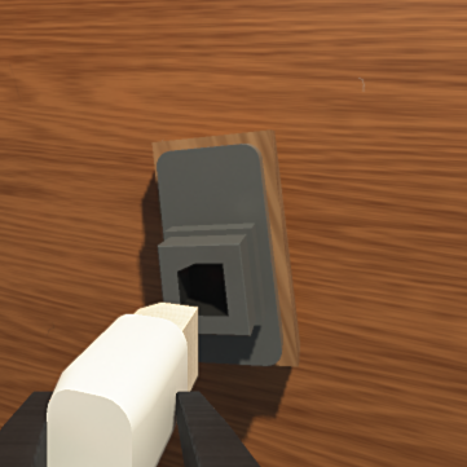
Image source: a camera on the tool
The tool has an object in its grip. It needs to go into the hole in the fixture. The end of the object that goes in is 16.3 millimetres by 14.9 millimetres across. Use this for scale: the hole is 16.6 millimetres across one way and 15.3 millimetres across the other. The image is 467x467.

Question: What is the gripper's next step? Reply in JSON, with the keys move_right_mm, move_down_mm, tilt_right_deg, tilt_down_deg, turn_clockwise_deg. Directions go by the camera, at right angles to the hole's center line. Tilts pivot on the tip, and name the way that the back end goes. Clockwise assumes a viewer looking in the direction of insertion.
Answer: {"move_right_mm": -0.1, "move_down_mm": 0.0, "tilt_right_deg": 1, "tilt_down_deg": -2, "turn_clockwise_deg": -7}
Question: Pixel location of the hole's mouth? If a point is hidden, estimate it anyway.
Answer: [201, 289]
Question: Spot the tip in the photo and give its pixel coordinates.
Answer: [168, 336]
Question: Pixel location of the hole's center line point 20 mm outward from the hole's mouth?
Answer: [187, 309]
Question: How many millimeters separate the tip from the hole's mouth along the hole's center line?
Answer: 40.7 mm
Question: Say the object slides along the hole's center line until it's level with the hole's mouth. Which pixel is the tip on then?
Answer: [202, 289]
